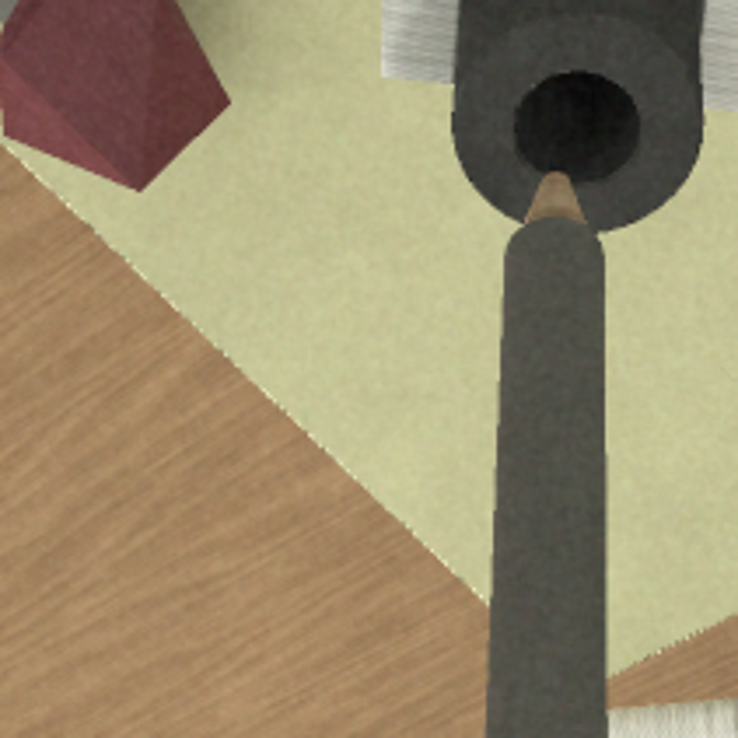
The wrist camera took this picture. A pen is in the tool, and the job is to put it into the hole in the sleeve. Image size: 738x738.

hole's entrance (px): [577, 131]
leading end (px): [556, 160]
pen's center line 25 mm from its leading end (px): [552, 349]
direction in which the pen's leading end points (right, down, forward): [0.02, -0.77, 0.64]
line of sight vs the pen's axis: 34°
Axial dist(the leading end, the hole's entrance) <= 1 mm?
no
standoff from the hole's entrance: 3.9 mm
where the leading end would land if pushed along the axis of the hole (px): [556, 134]
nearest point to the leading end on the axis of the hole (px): [577, 157]
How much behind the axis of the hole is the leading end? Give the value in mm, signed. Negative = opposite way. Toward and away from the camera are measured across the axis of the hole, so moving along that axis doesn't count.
+0.3
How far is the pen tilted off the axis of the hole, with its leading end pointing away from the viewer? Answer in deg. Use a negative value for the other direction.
-1
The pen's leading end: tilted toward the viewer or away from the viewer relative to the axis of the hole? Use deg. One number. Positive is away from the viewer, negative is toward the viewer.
-1
